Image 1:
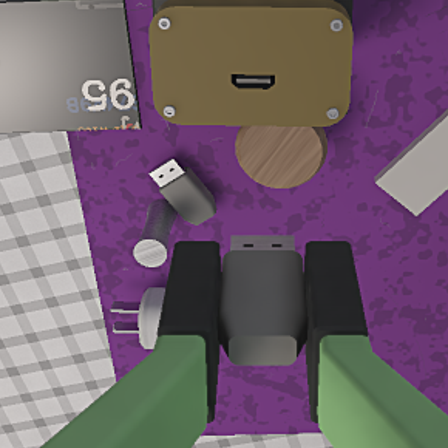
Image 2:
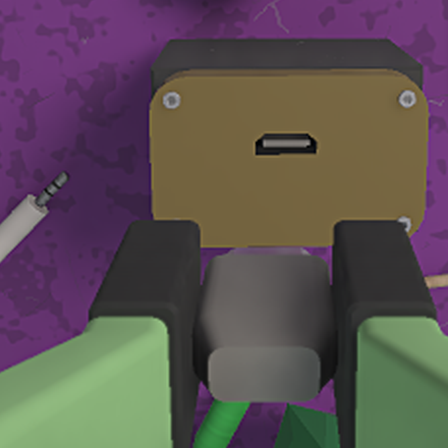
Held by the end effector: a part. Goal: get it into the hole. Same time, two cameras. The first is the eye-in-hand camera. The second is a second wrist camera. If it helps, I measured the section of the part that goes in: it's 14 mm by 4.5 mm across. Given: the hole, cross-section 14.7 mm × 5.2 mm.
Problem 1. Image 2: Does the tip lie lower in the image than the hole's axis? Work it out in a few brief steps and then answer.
Tip at (268, 260), hole at (286, 144)
Gap along the axis ≈ 88.4 mm
Pushed straight in, it lands at (259, 133)
Its miss has a component of 10.7 px toward the top of the picture
Scale that way ≈ 4.08 px/mm
Offset = 10.7 / 4.08 = 2.6 mm
Final answer: No
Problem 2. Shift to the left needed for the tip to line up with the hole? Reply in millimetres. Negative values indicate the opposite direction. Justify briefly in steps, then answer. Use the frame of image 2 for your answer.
Tip at (268, 260), hole at (286, 144)
Gap along the axis ≈ 88.4 mm
Pushed straight in, it lands at (259, 133)
Its miss has a component of 26.2 px to the left
Scale that way ≈ 4.18 px/mm
Offset = 26.2 / 4.18 = 6.3 mm
Final answer: -6.3
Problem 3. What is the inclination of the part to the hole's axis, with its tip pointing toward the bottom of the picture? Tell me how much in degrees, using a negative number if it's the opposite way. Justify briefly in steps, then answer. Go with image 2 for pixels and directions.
Tip at (268, 260)
30 mm back along its center line: (264, 355)
If it were straight, that would be at (274, 349)
The difference has a component of 6.0 px toward the bottom of the picture
At about 7.91 px/mm, that's 6.0 / 7.91 = 0.8 mm
Its tail end leans asin(0.8 / 30) = 2° that way, so its tip points toward the top of the picture
Final answer: -2
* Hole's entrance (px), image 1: (253, 81)
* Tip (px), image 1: (262, 243)
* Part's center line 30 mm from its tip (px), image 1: (262, 333)
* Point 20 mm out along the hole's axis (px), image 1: (250, 106)
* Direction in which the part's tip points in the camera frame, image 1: [0.00, -0.37, 0.93]
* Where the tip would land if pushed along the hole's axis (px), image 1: (271, 89)
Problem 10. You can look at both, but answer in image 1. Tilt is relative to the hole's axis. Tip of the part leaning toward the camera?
No
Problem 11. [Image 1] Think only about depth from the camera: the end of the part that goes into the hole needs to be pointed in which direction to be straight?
Toward the camera
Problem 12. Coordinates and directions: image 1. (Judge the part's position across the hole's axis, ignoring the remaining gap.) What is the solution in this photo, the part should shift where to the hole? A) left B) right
A
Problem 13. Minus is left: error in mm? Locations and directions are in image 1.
6.5 mm
